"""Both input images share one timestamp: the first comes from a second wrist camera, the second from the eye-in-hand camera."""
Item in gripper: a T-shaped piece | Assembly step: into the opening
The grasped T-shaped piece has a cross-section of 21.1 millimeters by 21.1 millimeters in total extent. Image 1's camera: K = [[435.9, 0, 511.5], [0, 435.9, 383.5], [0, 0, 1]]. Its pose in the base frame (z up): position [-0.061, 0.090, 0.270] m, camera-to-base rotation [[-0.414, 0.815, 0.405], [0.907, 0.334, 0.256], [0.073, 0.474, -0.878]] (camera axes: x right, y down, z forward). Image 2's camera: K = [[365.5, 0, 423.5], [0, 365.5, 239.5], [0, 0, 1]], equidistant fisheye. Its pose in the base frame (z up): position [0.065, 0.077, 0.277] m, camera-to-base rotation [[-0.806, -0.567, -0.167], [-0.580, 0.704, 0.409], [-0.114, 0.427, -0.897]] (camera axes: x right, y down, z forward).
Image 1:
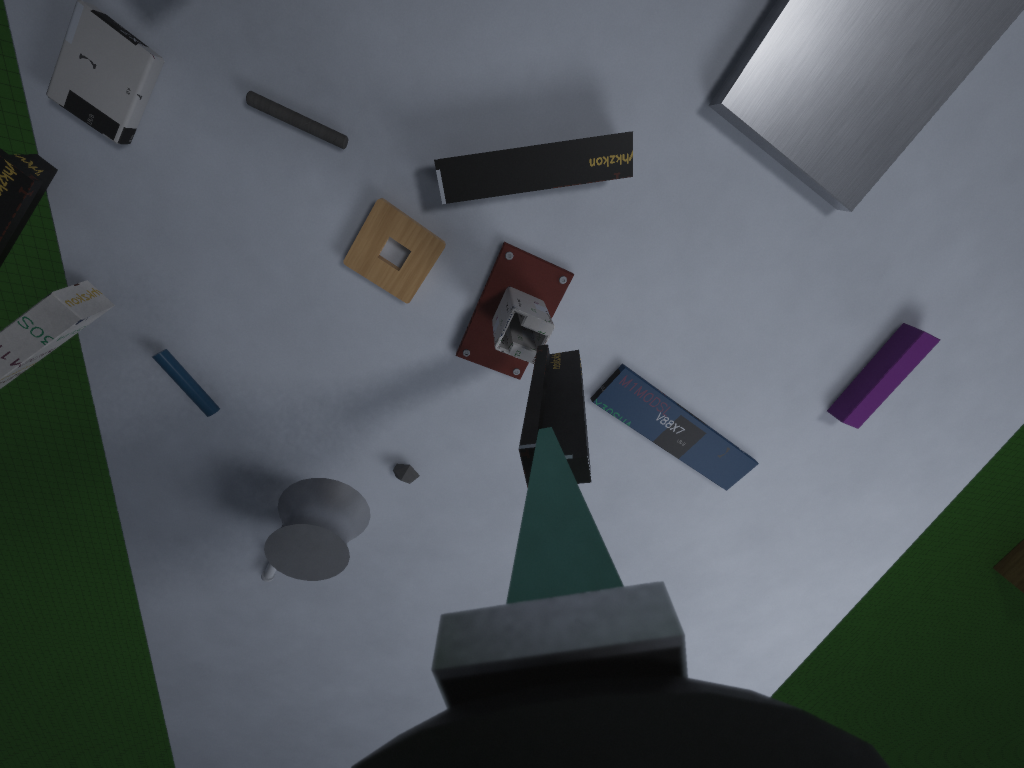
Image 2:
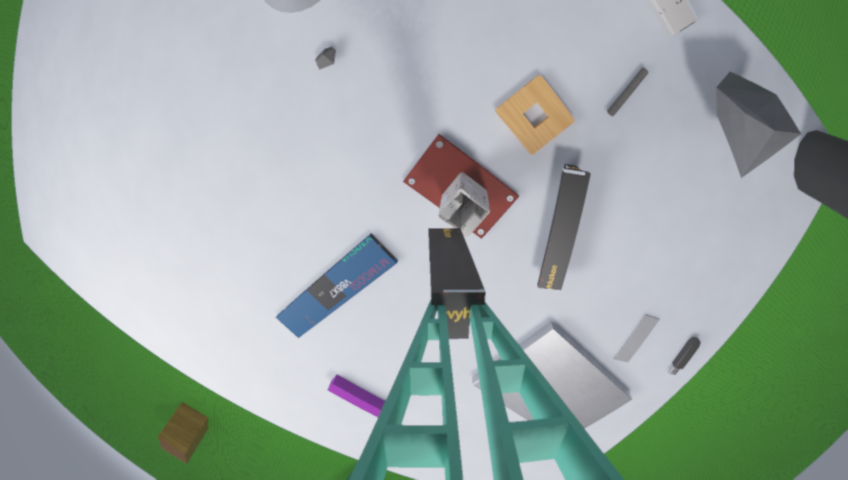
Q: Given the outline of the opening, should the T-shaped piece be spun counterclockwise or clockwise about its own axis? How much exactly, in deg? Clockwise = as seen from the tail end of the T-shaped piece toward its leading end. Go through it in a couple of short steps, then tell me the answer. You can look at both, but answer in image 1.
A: Across its leading end, its midline runs from [541, 364] to [580, 358]
Matched to the opening, that would run from [542, 352] to [578, 369]
So it's rolled about 36° counterclockwise
So: clockwise, 36 degrees
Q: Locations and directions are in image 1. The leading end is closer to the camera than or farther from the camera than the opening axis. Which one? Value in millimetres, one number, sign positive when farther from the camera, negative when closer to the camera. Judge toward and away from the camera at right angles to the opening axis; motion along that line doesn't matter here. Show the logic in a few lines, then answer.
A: Image 1: leading end at [560, 361], opening at [524, 337]
Image 2: leading end at [444, 243], opening at [463, 213]
Let g be the gap along the axis, d the offset away from image 1's camera, and s the offset to the right in image 1
s ≈ 14.4 mm
In image 1 it looks 17.2 mm out along the axis: 0.39 g + 0.92 d - 0.07 s = 17.2
In image 2 it looks -12.0 mm across the axis (right is positive): -0.99 d + 0.12 s = -12.0
Solving: g = 14.0 mm, d = 13.9 mm
So: 13.9
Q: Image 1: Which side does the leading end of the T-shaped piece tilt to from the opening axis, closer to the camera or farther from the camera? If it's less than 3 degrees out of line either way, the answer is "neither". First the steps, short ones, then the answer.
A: Leading end at [560, 361]
50 mm back along its center line: [559, 402]
If it were straight, that would be at [580, 410]
The difference has a component of 12.9 px closer to the camera
At about 1.94 px/mm, that's 12.9 / 1.94 = 6.6 mm
Its tail end leans asin(6.6 / 50) = 8° that way, so its leading end points farther from the camera
So: farther
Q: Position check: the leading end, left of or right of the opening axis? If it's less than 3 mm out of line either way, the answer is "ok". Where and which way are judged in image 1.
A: right
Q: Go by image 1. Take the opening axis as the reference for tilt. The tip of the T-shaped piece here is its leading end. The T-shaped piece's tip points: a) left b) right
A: b
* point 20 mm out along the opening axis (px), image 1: [528, 352]
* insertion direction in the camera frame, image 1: [-0.07, -0.47, 0.88]
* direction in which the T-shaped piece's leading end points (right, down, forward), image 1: [0.11, -0.40, 0.91]
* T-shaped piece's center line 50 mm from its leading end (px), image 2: [449, 270]
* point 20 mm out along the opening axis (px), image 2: [463, 225]
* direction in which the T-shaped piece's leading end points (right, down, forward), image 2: [0.00, -0.27, 0.96]
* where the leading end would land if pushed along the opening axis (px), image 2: [445, 234]
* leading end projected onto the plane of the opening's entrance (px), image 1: [556, 350]
